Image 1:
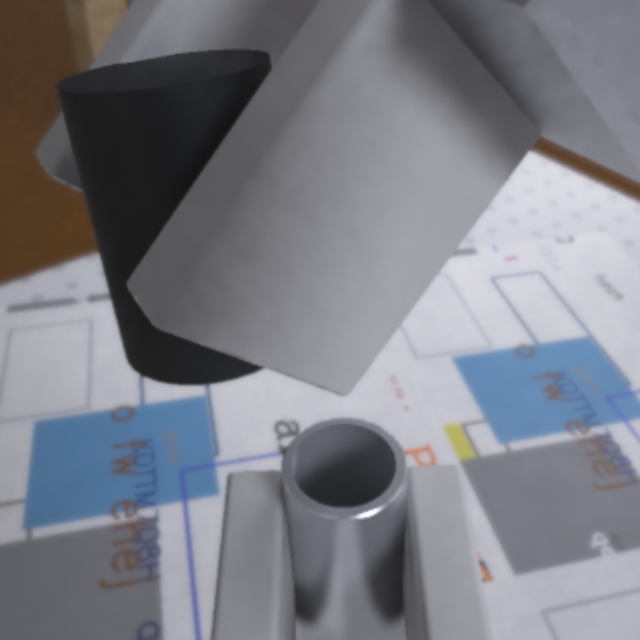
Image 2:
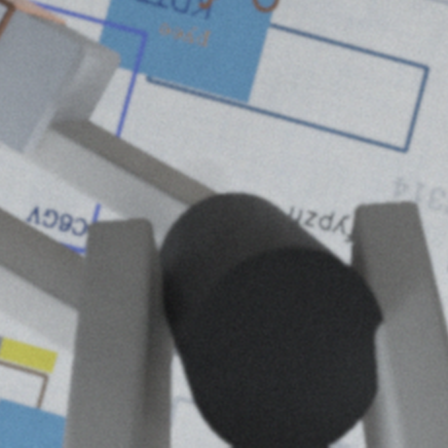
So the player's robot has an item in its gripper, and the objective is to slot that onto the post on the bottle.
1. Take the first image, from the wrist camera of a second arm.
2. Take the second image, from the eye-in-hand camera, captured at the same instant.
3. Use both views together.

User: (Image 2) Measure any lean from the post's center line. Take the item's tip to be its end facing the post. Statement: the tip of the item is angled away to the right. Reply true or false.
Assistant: false
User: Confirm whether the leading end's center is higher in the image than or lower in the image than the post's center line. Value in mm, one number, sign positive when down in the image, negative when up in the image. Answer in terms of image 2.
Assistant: -7.8
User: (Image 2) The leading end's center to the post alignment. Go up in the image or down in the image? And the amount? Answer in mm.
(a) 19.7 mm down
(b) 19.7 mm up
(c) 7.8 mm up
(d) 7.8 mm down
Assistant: d
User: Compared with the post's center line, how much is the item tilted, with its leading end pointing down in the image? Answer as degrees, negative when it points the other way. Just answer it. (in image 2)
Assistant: -2.1
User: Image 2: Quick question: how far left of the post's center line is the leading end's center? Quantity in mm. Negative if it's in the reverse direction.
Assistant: -8.9
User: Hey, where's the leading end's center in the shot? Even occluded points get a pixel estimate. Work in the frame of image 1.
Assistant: (216, 336)
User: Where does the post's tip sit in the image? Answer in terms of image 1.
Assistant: (343, 463)
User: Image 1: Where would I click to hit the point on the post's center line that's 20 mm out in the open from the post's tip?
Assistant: (337, 301)
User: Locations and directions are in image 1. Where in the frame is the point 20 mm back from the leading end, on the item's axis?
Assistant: (174, 118)
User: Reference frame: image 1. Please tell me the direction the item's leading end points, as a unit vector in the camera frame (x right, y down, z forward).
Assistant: [0.11, 0.90, 0.42]
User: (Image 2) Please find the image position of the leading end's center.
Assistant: (231, 268)
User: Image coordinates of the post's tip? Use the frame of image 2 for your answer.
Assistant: (160, 307)
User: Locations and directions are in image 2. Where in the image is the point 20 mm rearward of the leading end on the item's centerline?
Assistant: (277, 335)
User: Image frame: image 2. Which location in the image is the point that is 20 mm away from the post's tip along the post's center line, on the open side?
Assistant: (139, 367)
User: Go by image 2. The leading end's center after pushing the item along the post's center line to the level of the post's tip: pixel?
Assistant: (233, 242)
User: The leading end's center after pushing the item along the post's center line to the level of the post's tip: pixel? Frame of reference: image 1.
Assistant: (233, 434)
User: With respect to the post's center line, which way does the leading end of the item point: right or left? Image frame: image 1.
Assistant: right
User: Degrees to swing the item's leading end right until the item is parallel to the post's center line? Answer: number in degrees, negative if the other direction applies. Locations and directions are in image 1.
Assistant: -2.3
